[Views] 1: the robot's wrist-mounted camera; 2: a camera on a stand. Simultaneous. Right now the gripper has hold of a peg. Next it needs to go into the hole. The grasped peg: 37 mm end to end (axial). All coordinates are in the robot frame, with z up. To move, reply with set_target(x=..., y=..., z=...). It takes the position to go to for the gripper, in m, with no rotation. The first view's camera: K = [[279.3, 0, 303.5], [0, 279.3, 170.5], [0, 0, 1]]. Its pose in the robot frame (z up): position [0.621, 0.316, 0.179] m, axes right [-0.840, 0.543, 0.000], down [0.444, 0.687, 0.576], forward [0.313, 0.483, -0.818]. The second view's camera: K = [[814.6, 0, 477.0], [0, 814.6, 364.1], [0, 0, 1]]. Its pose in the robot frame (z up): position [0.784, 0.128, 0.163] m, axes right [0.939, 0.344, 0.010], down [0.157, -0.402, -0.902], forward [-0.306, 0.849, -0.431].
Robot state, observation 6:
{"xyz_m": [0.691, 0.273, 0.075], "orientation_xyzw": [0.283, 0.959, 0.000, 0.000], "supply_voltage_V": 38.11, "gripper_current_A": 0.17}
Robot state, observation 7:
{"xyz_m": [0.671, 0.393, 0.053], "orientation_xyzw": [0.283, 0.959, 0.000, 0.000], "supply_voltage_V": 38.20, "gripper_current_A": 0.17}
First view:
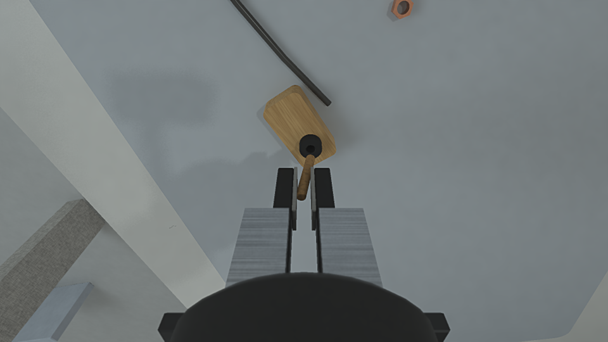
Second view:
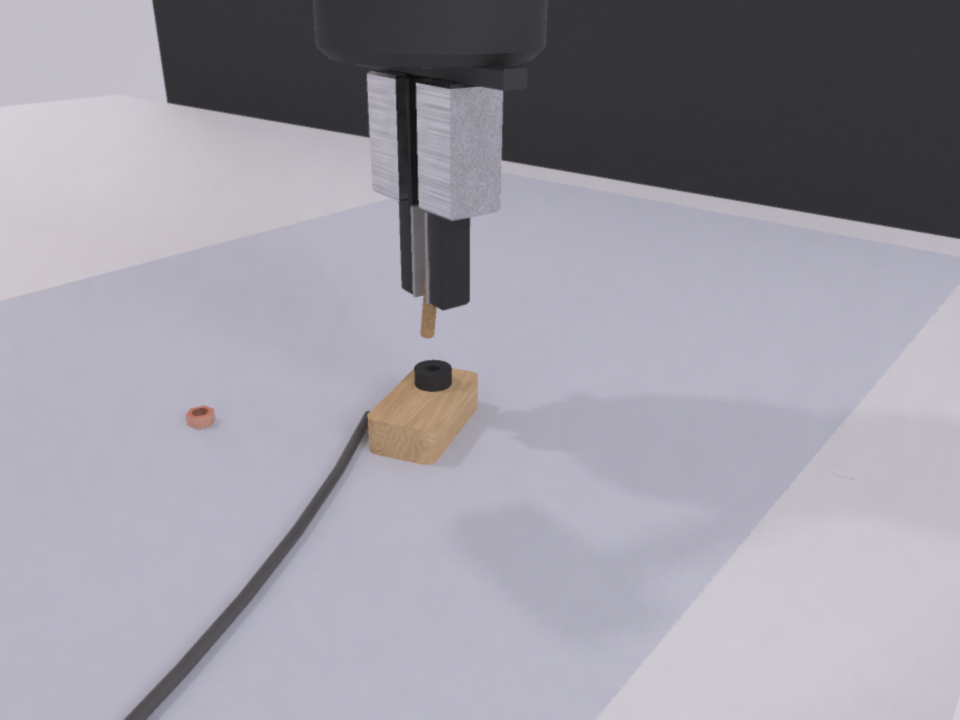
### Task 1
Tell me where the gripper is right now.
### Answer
[0.671, 0.393, 0.053]

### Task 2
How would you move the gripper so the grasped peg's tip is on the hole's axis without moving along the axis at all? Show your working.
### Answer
Now at [0.671, 0.393, 0.053]
Move by [0.001, 0.002, 0.000]
x: 0.671 + 0.001 = 0.672
y: 0.393 + 0.002 = 0.395
z: 0.053 + 0.000 = 0.053
=> set_target(x=0.672, y=0.395, z=0.053)

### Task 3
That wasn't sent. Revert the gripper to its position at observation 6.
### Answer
set_target(x=0.691, y=0.273, z=0.075)
